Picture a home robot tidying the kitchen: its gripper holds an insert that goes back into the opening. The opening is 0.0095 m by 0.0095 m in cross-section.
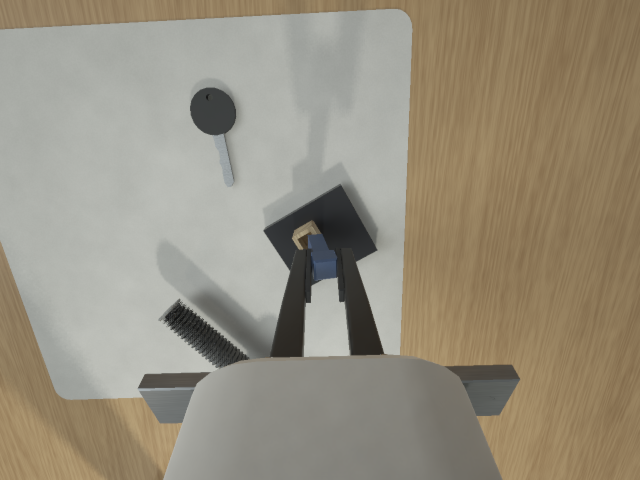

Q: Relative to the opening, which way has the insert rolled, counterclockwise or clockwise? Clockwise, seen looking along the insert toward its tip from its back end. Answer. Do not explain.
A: clockwise

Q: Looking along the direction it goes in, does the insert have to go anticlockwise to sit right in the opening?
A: Yes

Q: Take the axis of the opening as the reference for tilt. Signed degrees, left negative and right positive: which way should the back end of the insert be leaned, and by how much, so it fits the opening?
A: -12°

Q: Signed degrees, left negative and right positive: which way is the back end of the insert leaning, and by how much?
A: +12°

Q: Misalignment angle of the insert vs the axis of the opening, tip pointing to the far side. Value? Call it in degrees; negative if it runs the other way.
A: -9

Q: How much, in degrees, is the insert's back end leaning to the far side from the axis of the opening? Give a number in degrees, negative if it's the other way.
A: 9

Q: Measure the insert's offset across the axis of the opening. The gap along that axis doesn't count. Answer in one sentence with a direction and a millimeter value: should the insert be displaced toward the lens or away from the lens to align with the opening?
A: It should be displaced 2.2 mm away from the lens.

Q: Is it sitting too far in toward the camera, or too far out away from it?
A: Too far in toward the camera

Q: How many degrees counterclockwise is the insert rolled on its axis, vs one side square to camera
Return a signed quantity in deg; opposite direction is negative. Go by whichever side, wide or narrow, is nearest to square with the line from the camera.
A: -17

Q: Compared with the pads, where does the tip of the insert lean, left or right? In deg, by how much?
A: left, 10°
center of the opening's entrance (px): (307, 241)
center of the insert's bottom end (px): (315, 240)
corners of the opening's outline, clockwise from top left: (297, 239), (310, 231), (318, 244), (305, 251)
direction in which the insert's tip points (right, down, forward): [-0.18, -0.45, 0.87]
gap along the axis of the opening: 3.5 mm
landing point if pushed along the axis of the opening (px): (315, 239)
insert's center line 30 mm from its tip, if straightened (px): (314, 258)
